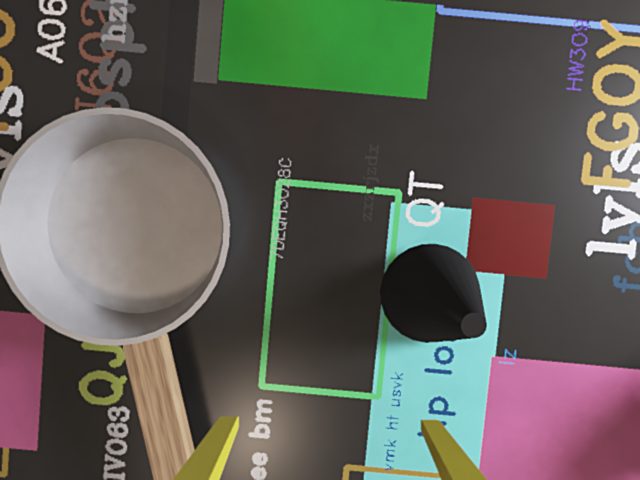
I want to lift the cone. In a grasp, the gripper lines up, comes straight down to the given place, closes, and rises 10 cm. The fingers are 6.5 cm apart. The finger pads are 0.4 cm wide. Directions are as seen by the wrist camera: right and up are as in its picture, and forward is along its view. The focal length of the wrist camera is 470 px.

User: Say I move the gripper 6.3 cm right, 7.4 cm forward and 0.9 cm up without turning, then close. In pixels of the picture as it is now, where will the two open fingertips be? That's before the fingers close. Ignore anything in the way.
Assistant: (385, 348) and (511, 350)

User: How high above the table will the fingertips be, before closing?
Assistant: 6.3 cm

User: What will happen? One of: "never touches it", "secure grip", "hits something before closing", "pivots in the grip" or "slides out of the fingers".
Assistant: never touches it
